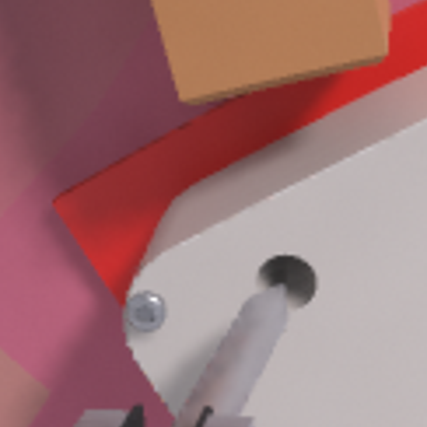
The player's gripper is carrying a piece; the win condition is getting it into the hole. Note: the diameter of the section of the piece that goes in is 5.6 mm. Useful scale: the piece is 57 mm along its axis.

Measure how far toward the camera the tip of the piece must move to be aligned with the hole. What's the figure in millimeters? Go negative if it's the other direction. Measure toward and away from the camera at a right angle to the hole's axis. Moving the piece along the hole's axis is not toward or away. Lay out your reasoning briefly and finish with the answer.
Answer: Tip at (281, 286), hole at (286, 282)
Gap along the axis ≈ 2.9 mm
Pushed straight in, it lands at (283, 276)
Its miss has a component of 5.4 px toward the camera
Scale that way ≈ 7.39 px/mm
Offset = 5.4 / 7.39 = 0.7 mm
Answer: -0.7
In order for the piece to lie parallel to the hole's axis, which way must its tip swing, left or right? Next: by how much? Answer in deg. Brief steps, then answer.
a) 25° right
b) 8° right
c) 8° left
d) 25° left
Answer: Tip at (281, 286)
20 mm back along its center line: (239, 360)
If it were straight, that would be at (265, 363)
The difference has a component of 25.8 px left
At about 9.26 px/mm, that's 25.8 / 9.26 = 2.8 mm
Its rear end leans asin(2.8 / 20) = 8° that way, so its tip points right
Answer: c
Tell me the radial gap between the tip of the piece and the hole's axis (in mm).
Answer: 0.9
